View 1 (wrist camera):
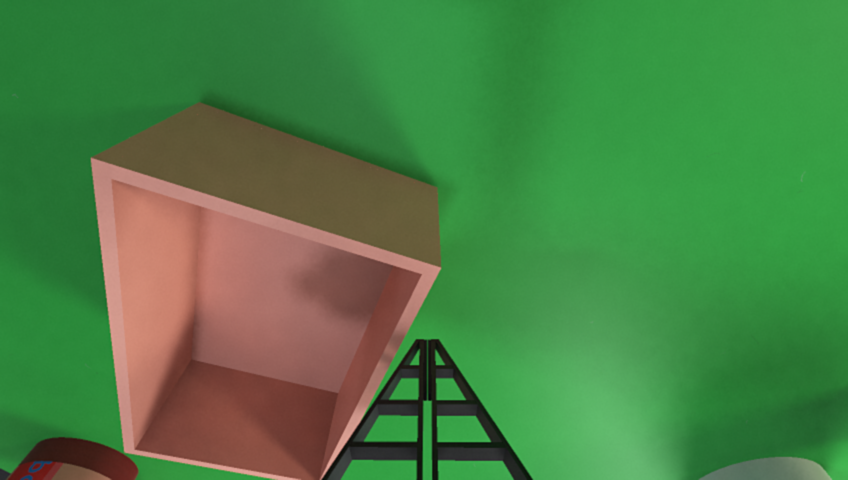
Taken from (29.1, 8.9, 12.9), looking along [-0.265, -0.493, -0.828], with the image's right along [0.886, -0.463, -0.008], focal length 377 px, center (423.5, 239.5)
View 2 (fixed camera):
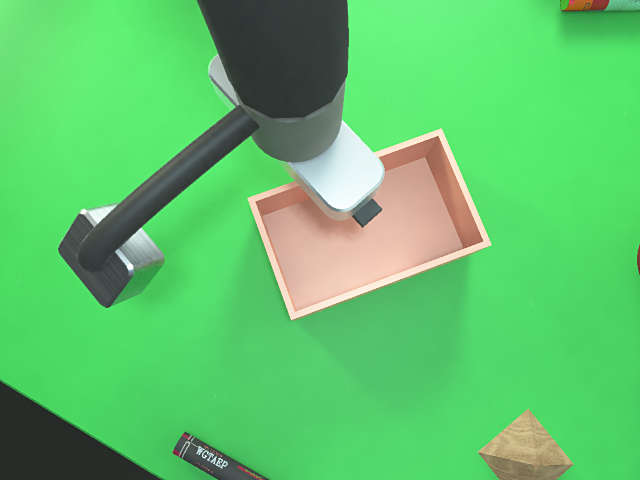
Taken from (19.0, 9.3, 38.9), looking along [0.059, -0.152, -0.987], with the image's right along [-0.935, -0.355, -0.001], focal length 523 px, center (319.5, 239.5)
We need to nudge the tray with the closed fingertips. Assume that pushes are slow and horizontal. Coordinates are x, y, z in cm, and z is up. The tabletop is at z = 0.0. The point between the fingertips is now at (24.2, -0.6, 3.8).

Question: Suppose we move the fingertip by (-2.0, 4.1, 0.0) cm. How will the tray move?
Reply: It slides, and turns counterclockwise by about 25° (seen from above).
